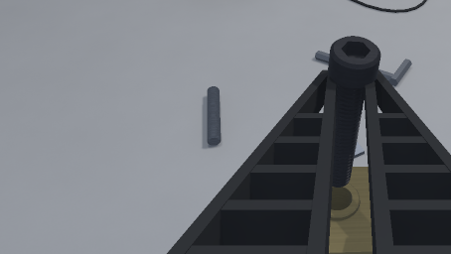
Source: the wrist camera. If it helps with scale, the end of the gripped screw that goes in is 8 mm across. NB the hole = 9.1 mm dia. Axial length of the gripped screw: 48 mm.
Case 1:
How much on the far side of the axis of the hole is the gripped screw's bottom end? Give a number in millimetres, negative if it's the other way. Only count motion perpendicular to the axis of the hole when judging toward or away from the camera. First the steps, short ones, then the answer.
Leading end at (337, 176), hole at (337, 198)
Gap along the axis ≈ 9.4 mm
Pushed straight in, it lands at (337, 198)
Its miss has a component of 0.4 px to the near side
Scale that way ≈ 2.7 px/mm
Offset = 0.4 / 2.7 = 0.1 mm
Answer: -0.1
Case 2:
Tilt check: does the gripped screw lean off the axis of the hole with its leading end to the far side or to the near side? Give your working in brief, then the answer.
Leading end at (337, 176)
30 mm back along its center line: (347, 104)
If it were straight, that would be at (335, 98)
The difference has a component of 5.7 px to the near side
At about 2.51 px/mm, that's 5.7 / 2.51 = 2.3 mm
Its back end leans asin(2.3 / 30) = 4° that way, so its leading end points to the far side
Answer: Far side
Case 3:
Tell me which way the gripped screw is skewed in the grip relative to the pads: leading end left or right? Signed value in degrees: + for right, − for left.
-6
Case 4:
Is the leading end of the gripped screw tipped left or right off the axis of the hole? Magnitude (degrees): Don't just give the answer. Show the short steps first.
Leading end at (337, 176)
30 mm back along its center line: (347, 104)
If it were straight, that would be at (335, 98)
The difference has a component of 11.9 px right
At about 3.81 px/mm, that's 11.9 / 3.81 = 3.1 mm
Its back end leans asin(3.1 / 30) = 6° that way, so its leading end points left
Answer: Left, 6°
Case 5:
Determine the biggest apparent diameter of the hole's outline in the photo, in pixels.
30 px
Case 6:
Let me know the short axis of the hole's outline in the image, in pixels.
24 px
